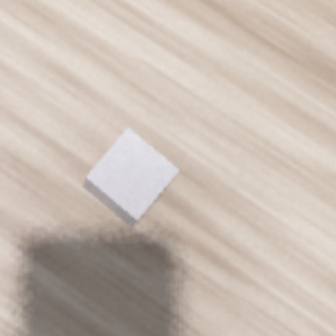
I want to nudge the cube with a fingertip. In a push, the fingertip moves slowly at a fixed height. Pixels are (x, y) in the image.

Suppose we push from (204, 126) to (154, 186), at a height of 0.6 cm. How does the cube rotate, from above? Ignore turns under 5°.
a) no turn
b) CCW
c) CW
c
